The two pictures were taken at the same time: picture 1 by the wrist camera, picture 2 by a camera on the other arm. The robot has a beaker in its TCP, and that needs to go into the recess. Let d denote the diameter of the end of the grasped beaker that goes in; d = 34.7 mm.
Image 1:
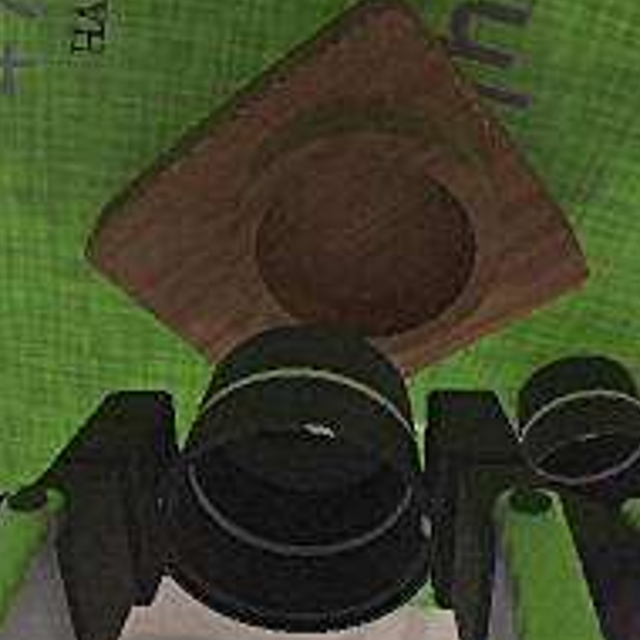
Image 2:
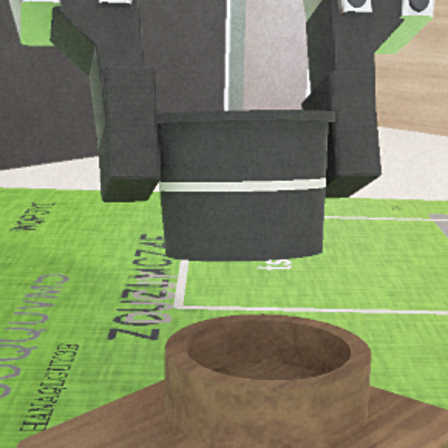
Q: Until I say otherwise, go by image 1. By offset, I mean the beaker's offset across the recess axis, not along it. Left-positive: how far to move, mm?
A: -9 mm
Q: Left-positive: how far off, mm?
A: 9 mm
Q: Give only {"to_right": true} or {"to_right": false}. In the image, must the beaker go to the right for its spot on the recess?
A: {"to_right": true}
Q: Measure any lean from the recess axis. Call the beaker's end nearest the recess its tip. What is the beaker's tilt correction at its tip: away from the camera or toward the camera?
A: The tip needs 10° toward the camera.
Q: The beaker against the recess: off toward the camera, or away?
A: away
